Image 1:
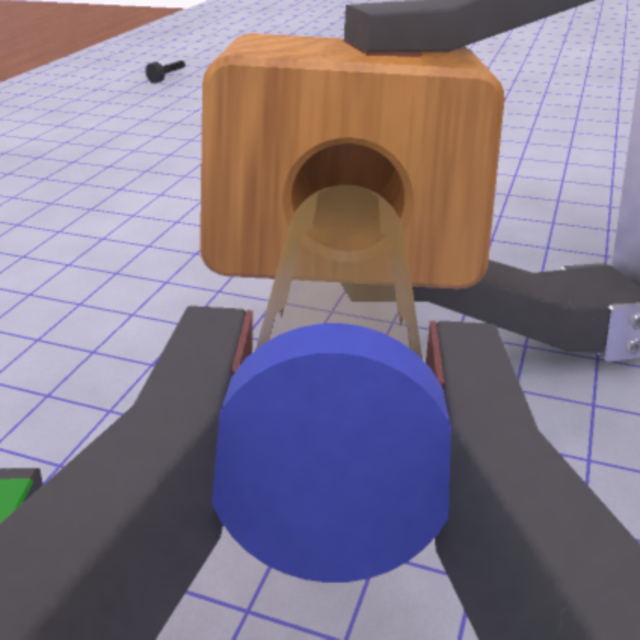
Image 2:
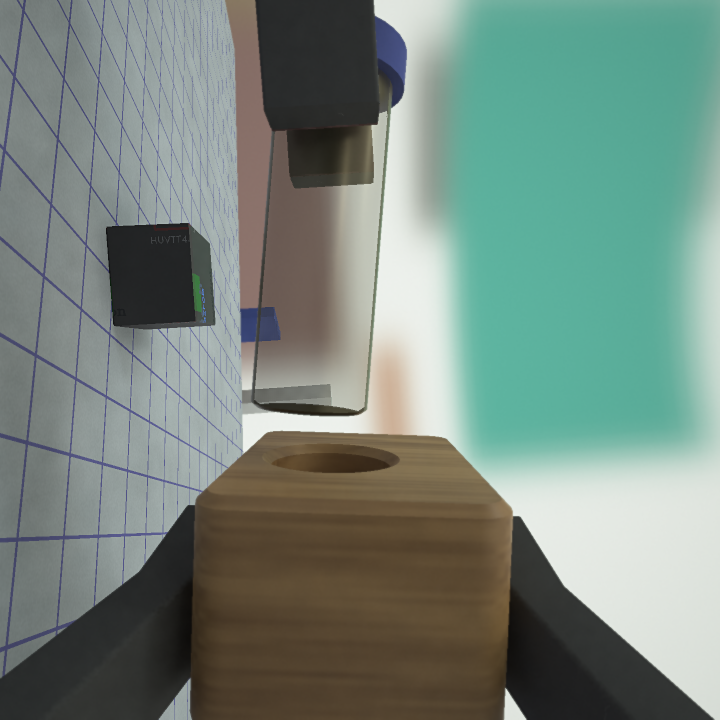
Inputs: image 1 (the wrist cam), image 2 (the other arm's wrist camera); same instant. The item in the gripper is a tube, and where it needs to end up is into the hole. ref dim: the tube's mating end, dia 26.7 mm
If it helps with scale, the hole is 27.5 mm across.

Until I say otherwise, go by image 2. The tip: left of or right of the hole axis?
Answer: Left
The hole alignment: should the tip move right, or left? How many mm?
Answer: Right, 5.5 mm
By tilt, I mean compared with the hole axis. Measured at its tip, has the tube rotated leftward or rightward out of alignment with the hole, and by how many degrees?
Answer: Leftward, 3°
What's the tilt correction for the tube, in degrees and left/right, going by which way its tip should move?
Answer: 3° right
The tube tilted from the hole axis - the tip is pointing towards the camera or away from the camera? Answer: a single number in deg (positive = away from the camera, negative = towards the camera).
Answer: -1
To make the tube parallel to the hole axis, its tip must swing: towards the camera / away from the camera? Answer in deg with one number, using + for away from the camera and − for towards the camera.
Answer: +1
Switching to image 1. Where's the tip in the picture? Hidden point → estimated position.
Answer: [345, 240]
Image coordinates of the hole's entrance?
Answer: [347, 200]
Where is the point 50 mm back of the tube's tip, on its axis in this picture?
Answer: [339, 346]
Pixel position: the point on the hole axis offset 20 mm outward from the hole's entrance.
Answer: [347, 233]
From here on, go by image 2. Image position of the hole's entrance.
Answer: [331, 456]
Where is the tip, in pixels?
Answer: [309, 409]
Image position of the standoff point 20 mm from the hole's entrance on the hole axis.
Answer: [334, 370]
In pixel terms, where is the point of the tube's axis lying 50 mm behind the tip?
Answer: [326, 192]
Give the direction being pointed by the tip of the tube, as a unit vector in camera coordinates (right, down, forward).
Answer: [-0.08, 1.00, 0.01]
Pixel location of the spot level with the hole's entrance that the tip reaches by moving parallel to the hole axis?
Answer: [307, 455]
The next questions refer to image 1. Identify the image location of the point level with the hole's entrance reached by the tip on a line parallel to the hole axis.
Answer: [346, 222]
